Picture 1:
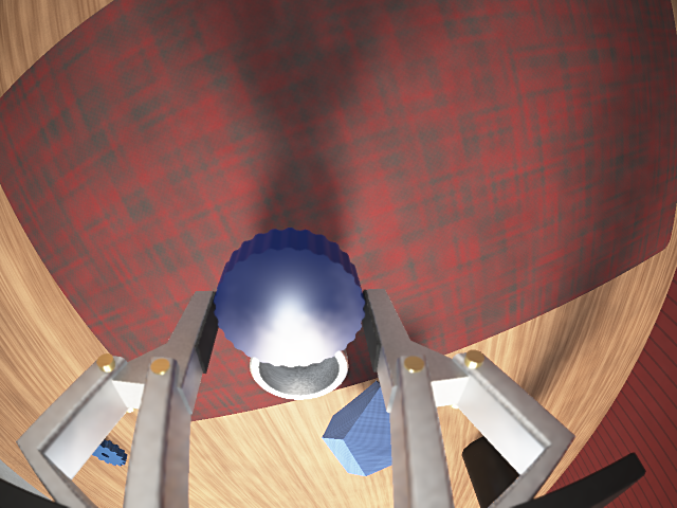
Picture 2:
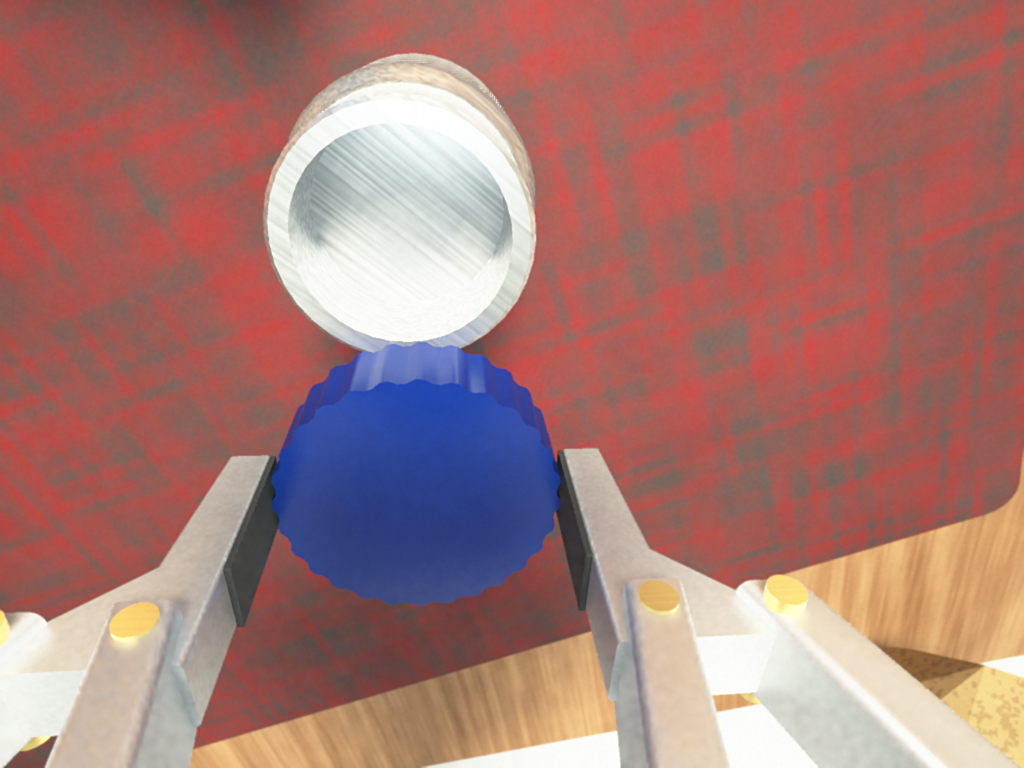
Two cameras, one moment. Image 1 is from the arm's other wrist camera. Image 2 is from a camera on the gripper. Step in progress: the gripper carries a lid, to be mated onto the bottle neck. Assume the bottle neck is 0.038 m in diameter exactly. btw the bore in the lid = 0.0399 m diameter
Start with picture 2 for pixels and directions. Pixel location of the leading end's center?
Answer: [422, 458]
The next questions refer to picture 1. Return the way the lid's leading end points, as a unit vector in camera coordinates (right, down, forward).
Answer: [-0.09, -0.48, 0.87]
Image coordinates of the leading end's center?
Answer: [290, 291]
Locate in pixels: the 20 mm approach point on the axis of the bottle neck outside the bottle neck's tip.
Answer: [299, 413]
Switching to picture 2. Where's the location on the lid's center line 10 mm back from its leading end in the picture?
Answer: [420, 496]
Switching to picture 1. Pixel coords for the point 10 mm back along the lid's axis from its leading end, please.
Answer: [289, 311]
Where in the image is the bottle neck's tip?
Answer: [299, 370]
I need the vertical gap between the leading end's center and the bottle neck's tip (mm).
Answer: 0.4
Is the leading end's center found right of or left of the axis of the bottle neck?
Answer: left
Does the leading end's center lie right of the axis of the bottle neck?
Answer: no
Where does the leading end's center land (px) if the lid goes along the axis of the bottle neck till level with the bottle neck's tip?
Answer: [290, 290]
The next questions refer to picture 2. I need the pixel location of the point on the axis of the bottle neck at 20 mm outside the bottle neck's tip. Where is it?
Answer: [391, 293]
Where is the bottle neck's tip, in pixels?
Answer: [402, 241]
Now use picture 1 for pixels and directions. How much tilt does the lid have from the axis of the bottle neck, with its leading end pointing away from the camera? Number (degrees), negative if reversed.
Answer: -0.6
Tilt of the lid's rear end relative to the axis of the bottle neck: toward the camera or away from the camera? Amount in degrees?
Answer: 0.6° away
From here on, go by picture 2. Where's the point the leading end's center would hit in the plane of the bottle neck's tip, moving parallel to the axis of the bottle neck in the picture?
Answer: [422, 457]
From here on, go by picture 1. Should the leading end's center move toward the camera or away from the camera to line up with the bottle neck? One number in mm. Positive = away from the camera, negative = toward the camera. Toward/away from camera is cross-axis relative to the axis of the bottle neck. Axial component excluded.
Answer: 37.3
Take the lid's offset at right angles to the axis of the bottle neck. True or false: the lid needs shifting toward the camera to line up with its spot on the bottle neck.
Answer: False
